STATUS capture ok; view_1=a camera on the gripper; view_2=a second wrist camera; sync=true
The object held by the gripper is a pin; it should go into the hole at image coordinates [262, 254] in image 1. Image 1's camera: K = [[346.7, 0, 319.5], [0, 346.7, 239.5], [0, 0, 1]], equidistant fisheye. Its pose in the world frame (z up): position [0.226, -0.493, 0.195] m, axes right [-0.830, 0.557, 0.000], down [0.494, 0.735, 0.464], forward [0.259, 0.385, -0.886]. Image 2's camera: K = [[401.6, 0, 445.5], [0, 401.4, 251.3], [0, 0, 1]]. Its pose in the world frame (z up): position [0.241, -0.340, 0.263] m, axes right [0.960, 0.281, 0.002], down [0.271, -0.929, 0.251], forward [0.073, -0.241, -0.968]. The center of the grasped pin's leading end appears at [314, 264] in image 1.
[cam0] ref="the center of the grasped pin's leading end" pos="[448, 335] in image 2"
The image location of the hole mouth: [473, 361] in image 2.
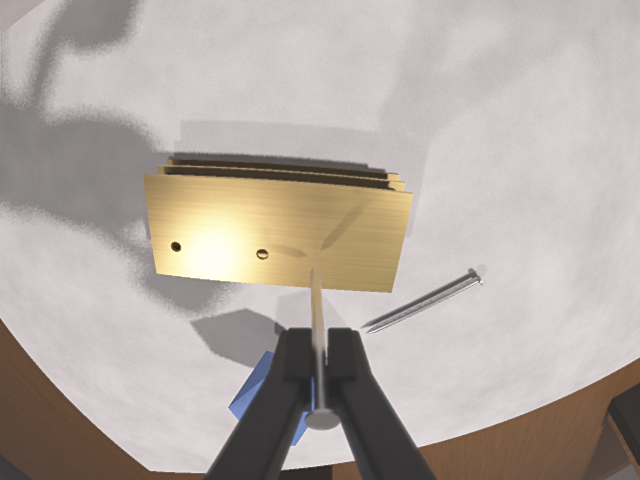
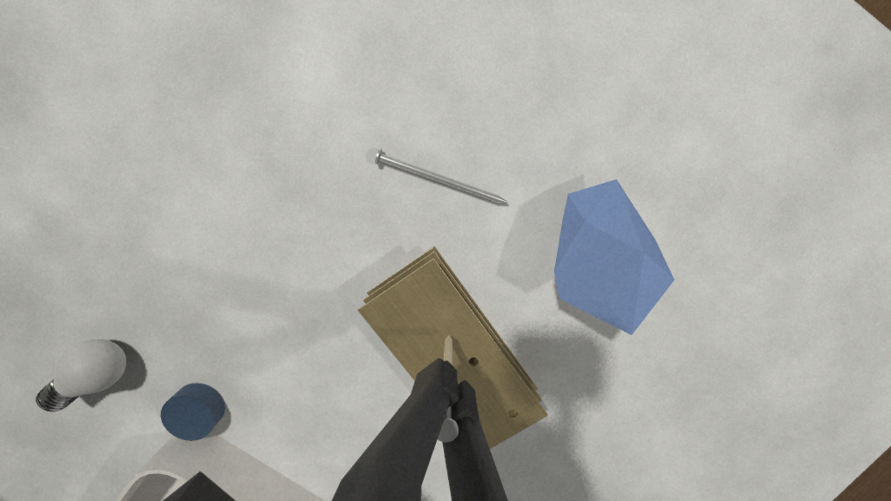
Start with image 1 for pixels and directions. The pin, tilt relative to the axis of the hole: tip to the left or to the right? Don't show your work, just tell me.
left
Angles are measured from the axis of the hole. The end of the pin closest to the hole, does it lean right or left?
It leans left.
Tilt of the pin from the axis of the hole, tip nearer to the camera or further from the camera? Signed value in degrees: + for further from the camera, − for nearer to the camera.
0.4
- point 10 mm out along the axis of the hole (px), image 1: [258, 266]
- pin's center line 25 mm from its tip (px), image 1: [316, 301]
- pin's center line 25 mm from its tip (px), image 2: [448, 359]
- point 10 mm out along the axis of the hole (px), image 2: [474, 371]
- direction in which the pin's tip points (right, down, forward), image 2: [0.02, -0.22, 0.97]
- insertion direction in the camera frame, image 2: [0.00, -0.25, 0.97]
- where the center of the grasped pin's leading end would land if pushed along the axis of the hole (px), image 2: [448, 330]
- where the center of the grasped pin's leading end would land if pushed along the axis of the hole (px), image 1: [315, 257]
